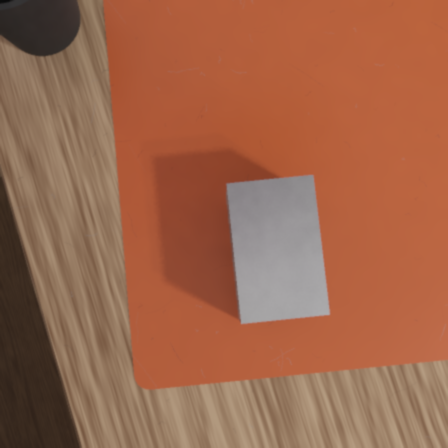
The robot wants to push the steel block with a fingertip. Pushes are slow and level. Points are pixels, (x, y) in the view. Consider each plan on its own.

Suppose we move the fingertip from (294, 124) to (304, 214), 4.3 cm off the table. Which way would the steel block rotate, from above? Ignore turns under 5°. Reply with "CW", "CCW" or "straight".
CW

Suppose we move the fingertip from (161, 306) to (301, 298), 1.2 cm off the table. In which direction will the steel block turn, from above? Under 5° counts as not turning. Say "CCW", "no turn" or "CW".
CCW

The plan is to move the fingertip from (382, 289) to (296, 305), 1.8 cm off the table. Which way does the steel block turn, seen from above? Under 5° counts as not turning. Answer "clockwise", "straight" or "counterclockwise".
clockwise

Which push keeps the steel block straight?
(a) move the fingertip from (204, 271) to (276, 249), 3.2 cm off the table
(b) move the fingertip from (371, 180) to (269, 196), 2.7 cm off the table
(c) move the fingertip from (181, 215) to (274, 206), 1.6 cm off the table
(a)

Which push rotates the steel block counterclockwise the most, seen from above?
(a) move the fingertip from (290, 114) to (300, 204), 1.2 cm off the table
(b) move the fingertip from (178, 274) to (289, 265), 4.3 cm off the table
(b)
